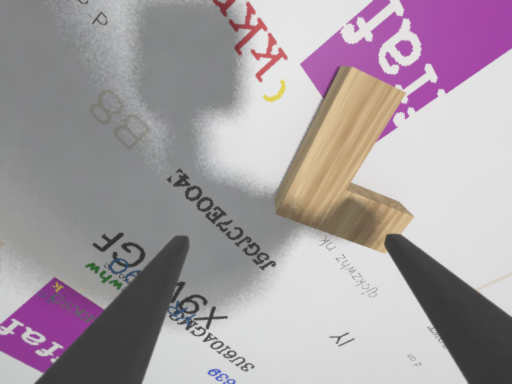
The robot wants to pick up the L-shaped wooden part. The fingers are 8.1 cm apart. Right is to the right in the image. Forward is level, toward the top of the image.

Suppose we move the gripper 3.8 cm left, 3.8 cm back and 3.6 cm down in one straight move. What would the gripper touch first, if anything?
Nothing

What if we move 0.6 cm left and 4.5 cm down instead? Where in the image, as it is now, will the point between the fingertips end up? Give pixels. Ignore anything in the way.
(268, 192)

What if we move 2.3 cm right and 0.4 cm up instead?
(345, 247)

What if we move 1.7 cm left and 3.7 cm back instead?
(246, 303)

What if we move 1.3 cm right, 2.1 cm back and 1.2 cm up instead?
(317, 300)

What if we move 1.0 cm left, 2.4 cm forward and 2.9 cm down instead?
(263, 161)

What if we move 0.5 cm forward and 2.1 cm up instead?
(292, 266)

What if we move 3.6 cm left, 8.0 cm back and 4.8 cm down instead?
(224, 290)
